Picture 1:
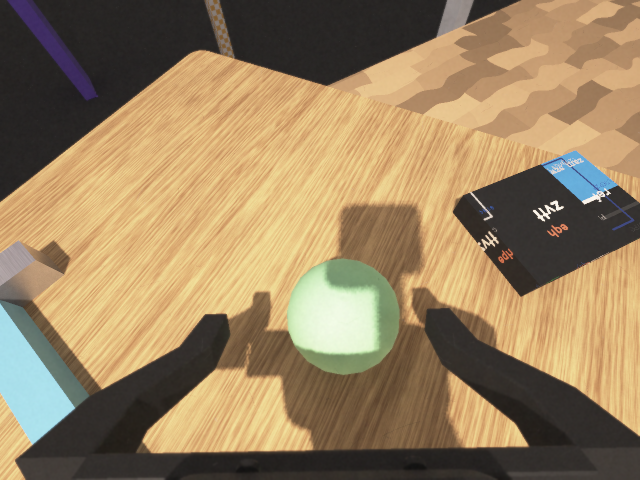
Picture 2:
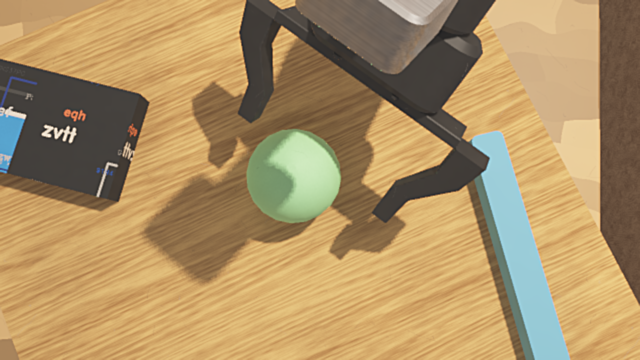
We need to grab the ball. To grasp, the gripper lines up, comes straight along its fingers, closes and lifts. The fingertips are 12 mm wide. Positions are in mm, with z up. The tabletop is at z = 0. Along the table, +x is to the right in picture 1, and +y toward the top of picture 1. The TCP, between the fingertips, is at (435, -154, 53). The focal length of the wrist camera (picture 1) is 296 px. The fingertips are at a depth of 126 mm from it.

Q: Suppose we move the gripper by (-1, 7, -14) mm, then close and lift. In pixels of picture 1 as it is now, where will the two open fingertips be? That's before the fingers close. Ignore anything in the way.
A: (238, 316) and (413, 312)

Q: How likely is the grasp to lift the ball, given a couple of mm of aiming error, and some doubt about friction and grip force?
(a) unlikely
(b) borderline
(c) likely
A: c
